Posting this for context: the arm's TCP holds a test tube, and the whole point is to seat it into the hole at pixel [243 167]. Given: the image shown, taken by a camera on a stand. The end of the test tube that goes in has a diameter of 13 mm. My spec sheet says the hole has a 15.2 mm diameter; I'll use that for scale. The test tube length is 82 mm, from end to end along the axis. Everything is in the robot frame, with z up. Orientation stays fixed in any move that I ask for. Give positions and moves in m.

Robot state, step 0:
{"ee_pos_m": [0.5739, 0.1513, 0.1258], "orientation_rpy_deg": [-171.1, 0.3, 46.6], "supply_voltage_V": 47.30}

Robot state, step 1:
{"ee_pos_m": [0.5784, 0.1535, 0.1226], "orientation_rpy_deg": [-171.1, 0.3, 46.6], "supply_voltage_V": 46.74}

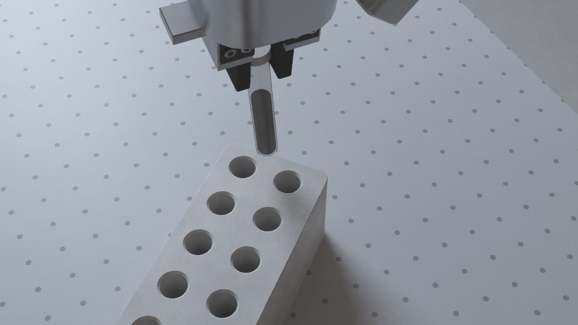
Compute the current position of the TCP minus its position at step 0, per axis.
[0.0045, 0.0022, -0.0032]
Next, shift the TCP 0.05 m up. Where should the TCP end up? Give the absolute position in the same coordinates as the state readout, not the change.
[0.5784, 0.1535, 0.1726]
